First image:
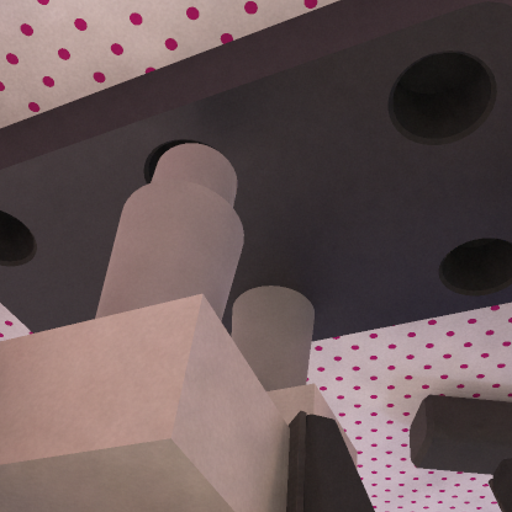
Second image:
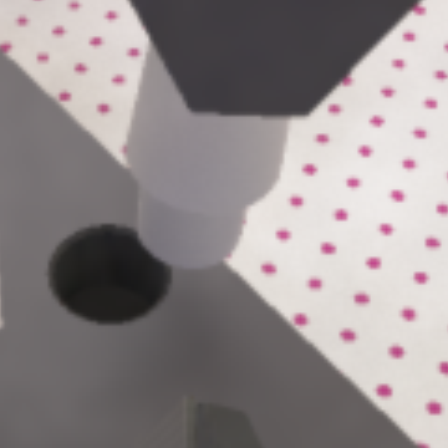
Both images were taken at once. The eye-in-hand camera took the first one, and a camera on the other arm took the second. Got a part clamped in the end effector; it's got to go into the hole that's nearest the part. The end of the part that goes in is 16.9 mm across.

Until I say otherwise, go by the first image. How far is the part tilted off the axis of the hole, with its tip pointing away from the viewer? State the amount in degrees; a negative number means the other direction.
3
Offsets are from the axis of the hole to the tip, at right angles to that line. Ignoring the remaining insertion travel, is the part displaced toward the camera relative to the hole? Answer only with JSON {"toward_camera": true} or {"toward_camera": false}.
{"toward_camera": true}
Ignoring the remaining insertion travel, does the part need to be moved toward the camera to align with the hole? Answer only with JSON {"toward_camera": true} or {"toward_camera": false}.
{"toward_camera": false}
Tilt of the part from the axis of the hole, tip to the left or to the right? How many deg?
3° right
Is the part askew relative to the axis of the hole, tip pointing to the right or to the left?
right
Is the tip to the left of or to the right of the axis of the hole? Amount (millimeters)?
1.5 mm right
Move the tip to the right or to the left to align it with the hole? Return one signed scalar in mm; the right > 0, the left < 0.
-1.5
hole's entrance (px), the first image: (189, 178)
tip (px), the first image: (197, 177)
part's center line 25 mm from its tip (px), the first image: (175, 259)
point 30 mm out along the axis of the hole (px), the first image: (170, 274)
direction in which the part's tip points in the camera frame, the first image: [0.10, -0.77, 0.63]
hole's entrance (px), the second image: (109, 273)
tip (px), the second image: (187, 229)
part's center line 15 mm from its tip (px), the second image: (201, 165)
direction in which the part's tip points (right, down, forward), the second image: [-0.02, 0.61, 0.80]
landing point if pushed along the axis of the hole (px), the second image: (181, 279)
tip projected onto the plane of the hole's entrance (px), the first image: (204, 136)
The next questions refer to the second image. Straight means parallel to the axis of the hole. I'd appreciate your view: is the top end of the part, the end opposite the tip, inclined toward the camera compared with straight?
No
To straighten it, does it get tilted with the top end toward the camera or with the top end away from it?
Top toward
